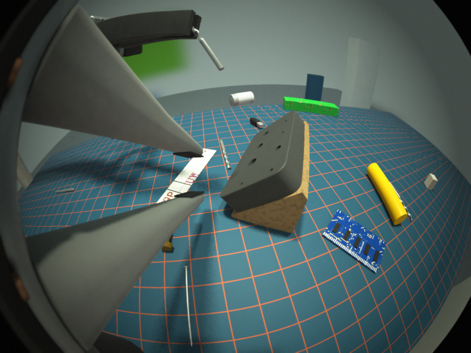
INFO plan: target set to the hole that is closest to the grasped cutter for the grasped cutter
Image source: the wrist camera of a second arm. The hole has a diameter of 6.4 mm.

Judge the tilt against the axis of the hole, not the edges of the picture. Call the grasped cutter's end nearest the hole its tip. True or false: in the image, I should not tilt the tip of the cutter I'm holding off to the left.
True
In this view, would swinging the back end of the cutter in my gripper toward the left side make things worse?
No
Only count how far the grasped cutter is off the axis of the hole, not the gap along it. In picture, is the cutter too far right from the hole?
Yes
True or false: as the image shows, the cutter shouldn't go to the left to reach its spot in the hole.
False
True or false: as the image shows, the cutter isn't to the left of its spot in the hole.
True
